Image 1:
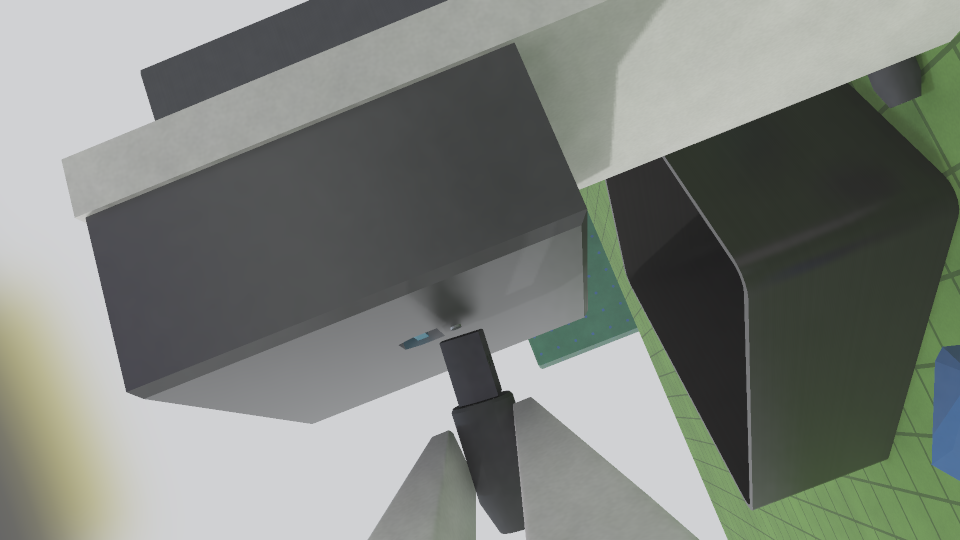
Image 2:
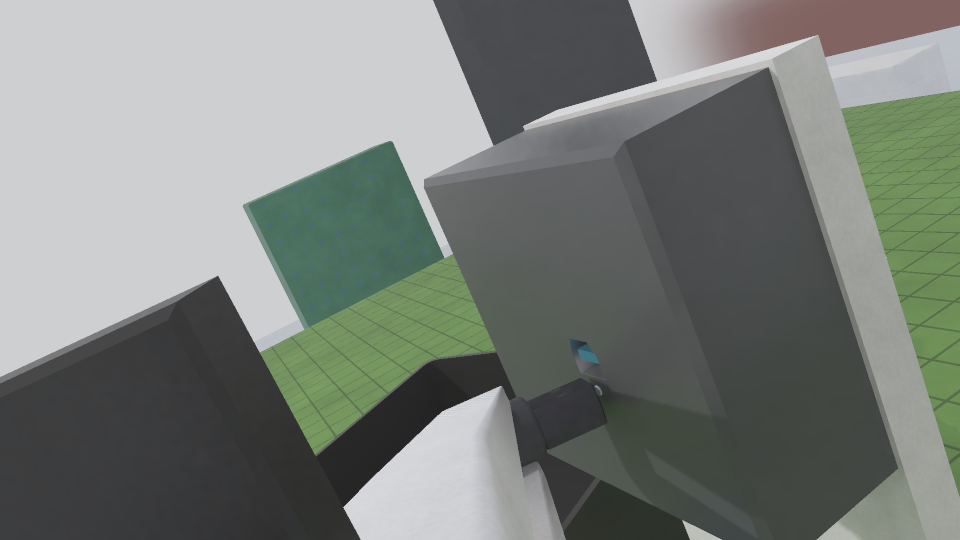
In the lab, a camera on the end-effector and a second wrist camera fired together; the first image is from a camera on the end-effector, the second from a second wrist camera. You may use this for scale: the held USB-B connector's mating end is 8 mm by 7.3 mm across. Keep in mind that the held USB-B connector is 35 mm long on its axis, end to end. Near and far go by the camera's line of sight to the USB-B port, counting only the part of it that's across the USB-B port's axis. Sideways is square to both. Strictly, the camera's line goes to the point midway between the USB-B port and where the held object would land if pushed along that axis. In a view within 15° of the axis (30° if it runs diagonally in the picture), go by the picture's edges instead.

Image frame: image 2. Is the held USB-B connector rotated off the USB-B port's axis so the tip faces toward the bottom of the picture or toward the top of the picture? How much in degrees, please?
8.8° down
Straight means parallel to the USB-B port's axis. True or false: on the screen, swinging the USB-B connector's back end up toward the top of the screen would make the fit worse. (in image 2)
True
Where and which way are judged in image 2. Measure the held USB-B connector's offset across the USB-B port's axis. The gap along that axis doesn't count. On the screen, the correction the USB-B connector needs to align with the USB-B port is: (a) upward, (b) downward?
(a) upward
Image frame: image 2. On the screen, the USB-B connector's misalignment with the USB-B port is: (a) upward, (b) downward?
(b) downward
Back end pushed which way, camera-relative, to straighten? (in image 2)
Toward the camera.
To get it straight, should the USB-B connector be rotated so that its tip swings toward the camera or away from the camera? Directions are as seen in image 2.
Away from the camera
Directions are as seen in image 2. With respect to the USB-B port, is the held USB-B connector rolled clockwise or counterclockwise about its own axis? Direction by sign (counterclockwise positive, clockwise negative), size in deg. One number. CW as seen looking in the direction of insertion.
2.8
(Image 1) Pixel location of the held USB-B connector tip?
(460, 335)
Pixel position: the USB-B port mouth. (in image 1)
(421, 339)
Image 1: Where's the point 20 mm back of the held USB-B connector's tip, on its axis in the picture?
(494, 443)
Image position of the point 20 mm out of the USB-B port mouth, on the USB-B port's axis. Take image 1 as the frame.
(459, 446)
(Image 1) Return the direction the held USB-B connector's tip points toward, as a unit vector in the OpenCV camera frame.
[-0.30, -0.95, 0.06]
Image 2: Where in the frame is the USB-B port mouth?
(585, 358)
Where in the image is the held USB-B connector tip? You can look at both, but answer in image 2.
(593, 398)
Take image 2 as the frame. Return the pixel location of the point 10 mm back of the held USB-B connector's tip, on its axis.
(543, 420)
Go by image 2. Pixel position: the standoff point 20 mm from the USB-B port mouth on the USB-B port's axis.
(496, 415)
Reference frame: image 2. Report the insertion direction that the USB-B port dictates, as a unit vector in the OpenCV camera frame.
[0.82, -0.45, 0.37]
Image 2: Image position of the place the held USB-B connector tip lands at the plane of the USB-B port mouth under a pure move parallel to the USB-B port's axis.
(602, 393)
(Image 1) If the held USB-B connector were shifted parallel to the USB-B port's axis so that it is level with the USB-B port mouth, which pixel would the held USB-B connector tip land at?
(456, 324)
